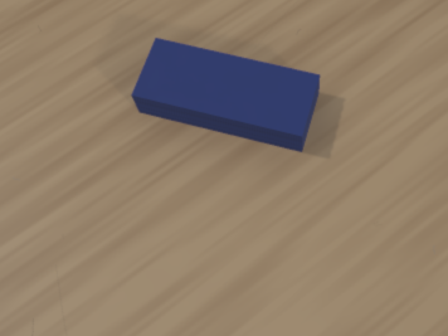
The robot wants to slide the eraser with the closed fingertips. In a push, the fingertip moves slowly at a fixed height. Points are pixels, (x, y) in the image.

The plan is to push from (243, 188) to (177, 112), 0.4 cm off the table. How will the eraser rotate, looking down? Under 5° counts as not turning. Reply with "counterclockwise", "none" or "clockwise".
clockwise
